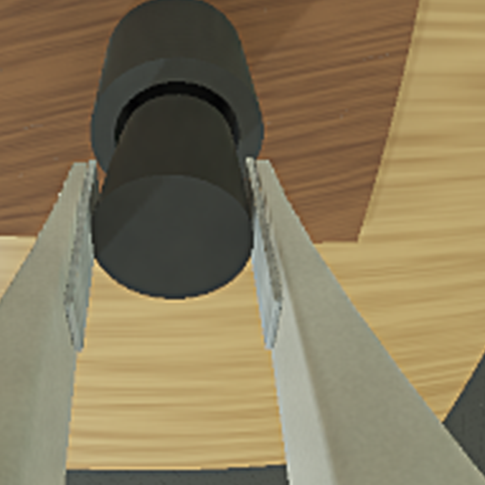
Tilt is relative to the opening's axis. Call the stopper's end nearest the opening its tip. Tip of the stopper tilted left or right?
Right
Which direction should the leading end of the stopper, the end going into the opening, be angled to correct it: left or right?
left
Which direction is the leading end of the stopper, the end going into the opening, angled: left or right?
right
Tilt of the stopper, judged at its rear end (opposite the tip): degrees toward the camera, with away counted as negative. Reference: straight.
2°
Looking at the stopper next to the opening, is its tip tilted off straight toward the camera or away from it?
Its tip is tilted off away from the camera.
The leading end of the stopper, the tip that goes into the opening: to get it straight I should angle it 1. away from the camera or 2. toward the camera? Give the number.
2
